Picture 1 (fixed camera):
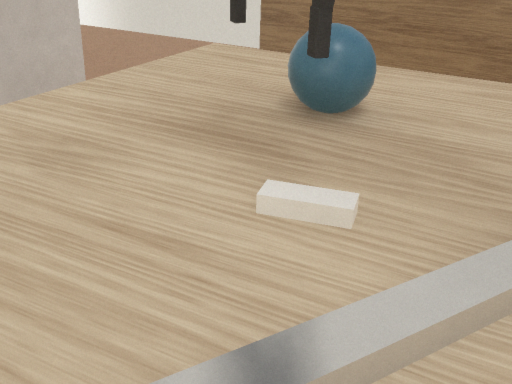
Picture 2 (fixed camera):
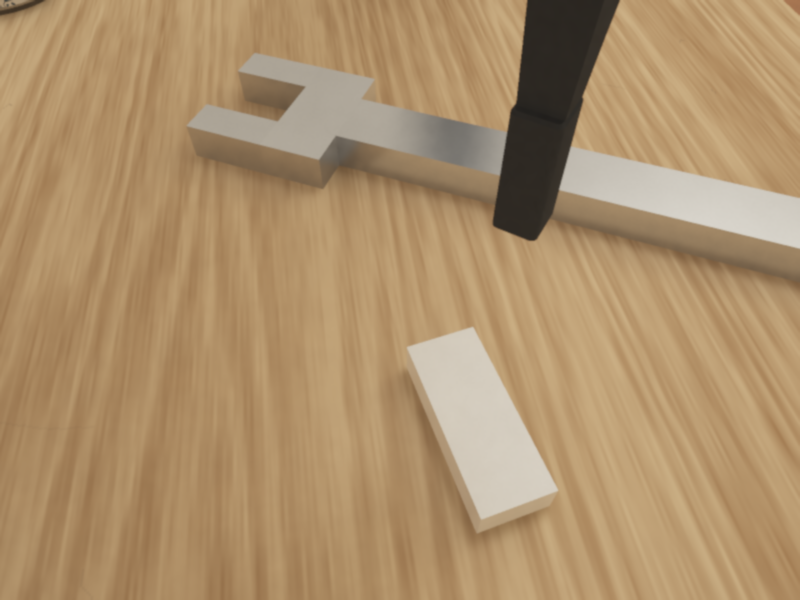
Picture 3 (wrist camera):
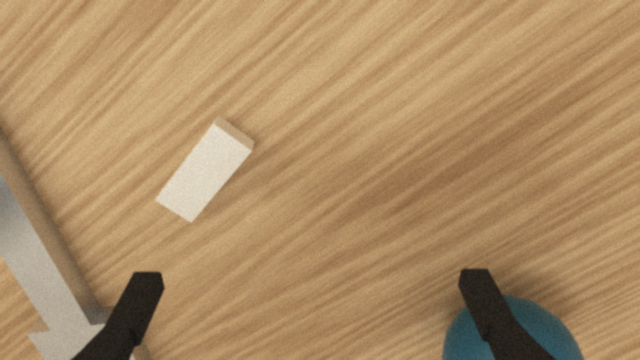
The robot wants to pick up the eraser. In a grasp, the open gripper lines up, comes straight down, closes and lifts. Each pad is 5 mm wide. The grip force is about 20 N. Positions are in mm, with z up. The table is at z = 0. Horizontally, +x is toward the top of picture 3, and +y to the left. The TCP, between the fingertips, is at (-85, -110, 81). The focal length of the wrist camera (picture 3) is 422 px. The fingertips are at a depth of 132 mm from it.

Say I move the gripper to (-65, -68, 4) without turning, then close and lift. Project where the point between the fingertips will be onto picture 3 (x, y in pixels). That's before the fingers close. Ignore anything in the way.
(218, 128)

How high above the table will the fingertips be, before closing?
4 mm

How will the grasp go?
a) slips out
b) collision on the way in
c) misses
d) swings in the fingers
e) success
a

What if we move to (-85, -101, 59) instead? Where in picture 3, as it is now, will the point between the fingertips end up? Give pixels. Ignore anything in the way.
(287, 238)

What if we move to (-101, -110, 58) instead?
(312, 269)

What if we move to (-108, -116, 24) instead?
(325, 232)
